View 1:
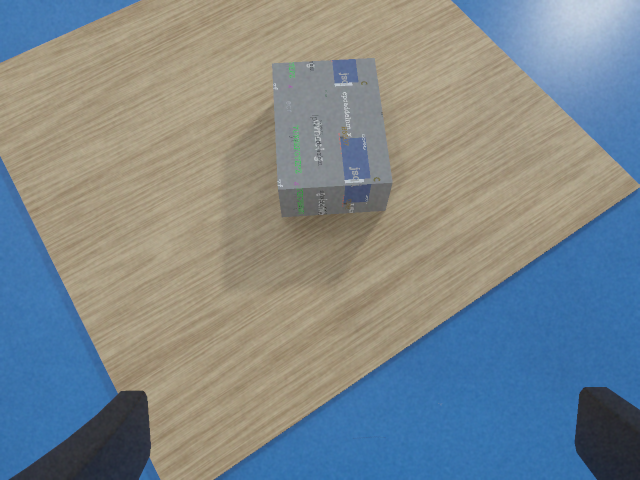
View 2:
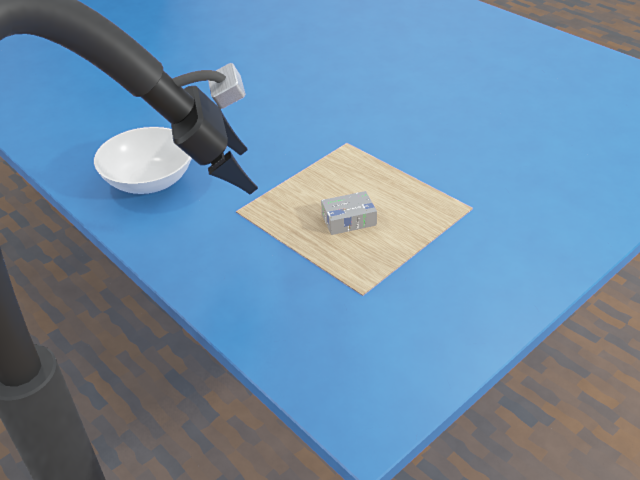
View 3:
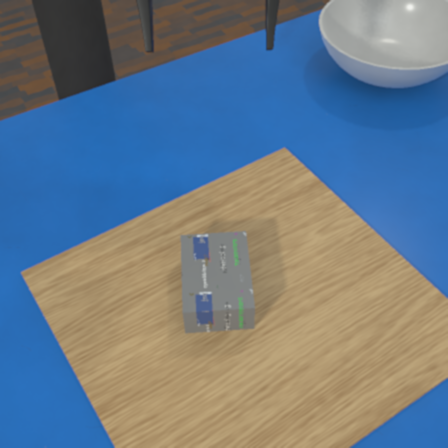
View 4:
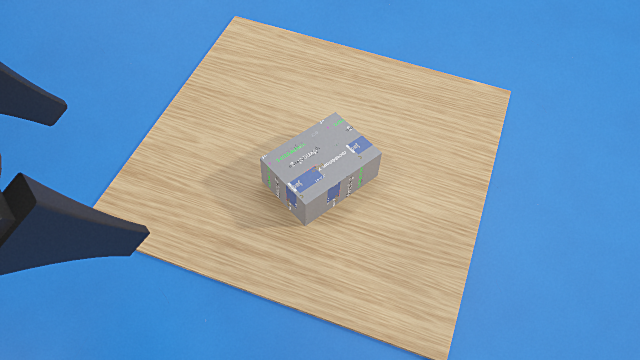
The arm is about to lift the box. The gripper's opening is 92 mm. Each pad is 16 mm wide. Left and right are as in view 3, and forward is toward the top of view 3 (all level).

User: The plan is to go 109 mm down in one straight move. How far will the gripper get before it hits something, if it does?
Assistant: All the way
